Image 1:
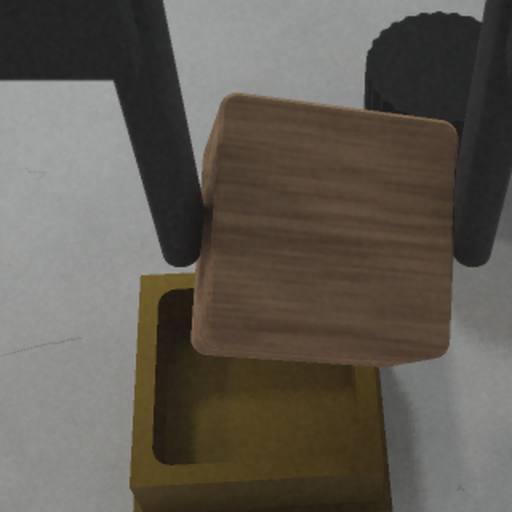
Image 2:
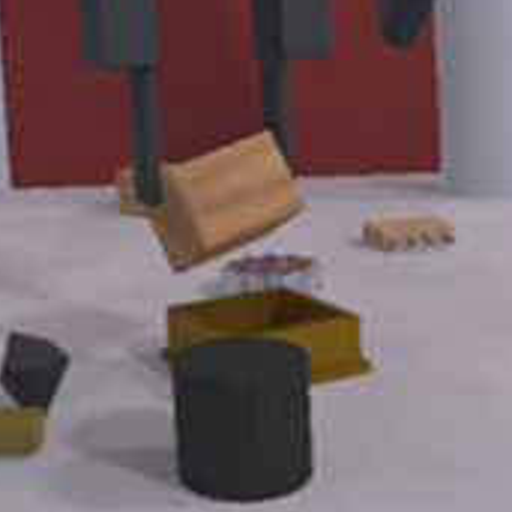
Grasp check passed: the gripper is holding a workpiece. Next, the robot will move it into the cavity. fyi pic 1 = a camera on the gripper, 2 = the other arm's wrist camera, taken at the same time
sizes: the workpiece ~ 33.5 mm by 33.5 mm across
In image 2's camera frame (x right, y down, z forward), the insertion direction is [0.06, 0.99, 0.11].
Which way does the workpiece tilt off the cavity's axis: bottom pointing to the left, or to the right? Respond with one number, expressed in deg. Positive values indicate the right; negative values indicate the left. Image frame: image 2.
23
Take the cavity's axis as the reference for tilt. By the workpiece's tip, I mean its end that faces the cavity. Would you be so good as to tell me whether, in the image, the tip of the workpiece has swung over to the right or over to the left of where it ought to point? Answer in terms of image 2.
It has swung 23° over to the right.
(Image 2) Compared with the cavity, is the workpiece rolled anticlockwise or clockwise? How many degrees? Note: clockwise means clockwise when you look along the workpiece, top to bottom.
3 degrees clockwise
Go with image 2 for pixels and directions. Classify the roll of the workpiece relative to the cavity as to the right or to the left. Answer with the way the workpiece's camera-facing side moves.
left
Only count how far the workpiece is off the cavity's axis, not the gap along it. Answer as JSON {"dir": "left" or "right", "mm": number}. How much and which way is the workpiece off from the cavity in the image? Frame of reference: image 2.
{"dir": "left", "mm": 5}
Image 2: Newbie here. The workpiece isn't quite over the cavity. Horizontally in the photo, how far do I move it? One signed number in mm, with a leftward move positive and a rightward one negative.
-5 mm
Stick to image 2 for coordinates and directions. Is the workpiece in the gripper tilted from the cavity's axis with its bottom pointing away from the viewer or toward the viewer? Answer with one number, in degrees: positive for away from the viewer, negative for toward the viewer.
-17
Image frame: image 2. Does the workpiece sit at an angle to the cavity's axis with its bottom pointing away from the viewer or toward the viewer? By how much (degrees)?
17 degrees toward
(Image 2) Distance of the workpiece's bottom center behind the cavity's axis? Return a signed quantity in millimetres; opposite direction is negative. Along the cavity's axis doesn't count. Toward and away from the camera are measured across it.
-11
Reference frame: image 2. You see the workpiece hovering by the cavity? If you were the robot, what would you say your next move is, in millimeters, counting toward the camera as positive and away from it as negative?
-11 mm
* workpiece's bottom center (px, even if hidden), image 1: (302, 256)
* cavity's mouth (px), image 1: (255, 368)
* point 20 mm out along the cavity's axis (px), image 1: (245, 308)
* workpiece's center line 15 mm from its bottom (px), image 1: (323, 239)
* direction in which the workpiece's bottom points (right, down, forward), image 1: [-0.24, 0.07, 0.97]
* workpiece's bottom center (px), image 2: (239, 242)
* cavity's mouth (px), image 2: (259, 310)
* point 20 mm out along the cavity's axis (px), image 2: (256, 244)
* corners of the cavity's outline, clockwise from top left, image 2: (180, 307), (280, 289), (343, 314), (235, 336)
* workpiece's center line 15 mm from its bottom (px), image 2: (216, 195)
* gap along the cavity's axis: 23 mm
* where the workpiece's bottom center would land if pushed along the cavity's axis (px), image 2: (243, 321)
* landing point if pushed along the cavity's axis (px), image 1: (306, 330)
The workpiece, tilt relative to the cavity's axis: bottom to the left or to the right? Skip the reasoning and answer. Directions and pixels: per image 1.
left
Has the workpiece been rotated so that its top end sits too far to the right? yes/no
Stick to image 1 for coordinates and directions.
yes
